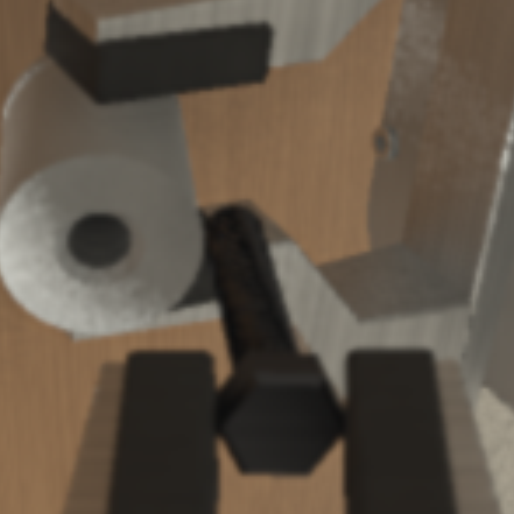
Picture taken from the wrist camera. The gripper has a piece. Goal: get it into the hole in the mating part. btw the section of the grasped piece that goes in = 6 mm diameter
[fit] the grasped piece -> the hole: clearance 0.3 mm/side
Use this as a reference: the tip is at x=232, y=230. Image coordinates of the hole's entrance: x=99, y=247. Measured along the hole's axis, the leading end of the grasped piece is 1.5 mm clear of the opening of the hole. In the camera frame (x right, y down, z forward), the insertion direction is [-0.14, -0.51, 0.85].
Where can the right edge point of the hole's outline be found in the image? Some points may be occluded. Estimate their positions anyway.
x=132, y=243
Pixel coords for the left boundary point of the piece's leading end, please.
x=203, y=235
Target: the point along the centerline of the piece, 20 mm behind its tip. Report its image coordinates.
x=257, y=329
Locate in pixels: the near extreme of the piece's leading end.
x=229, y=204
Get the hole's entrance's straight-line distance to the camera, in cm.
15.0 cm
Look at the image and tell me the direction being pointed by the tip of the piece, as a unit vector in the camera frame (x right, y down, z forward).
[-0.14, -0.43, 0.89]
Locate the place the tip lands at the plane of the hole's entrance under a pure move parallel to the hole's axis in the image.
x=231, y=223
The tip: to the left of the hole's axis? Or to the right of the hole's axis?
right
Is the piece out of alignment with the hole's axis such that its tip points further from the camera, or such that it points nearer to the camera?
further
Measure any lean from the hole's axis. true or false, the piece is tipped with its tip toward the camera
false
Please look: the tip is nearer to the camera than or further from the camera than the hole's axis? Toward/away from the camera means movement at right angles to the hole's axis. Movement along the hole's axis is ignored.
nearer
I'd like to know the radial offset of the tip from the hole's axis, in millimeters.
13
